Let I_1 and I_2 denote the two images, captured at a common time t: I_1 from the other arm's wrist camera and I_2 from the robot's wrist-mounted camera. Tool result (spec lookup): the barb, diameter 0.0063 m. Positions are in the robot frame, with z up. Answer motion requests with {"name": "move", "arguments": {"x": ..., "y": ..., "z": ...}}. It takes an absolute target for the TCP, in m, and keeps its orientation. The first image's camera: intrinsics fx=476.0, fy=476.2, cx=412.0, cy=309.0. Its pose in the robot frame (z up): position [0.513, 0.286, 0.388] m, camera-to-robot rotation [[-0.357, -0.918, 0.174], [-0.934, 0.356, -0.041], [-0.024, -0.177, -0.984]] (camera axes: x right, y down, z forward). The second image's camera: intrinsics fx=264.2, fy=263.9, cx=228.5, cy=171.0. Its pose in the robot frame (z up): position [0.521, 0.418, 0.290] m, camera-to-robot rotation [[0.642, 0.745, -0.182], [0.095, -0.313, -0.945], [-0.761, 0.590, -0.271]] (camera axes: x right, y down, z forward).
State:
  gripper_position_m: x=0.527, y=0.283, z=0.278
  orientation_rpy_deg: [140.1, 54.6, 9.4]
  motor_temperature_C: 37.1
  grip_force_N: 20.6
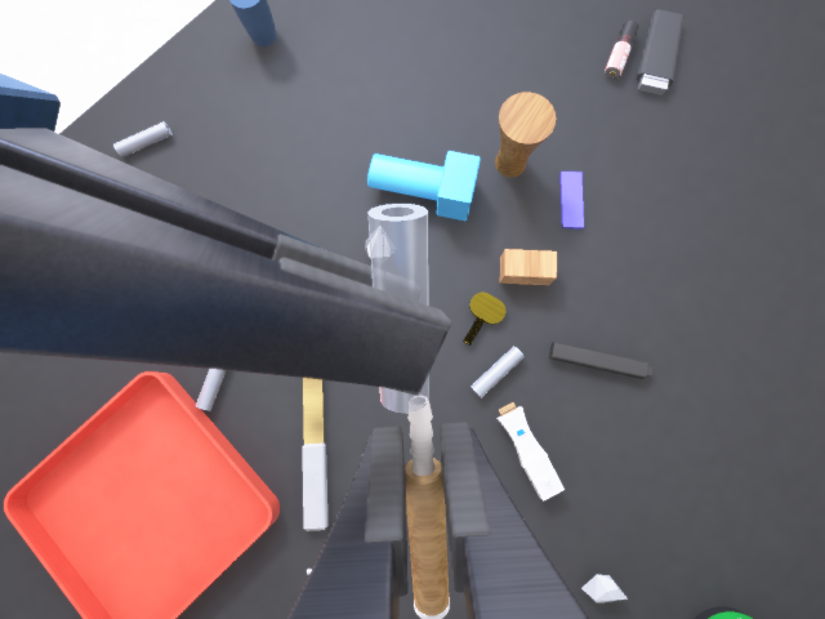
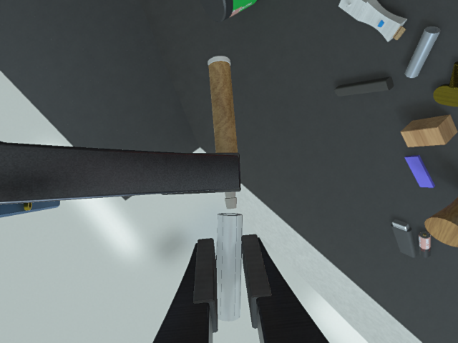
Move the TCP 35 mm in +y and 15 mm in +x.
{"name": "move", "arguments": {"x": 0.542, "y": 0.318, "z": 0.278}}
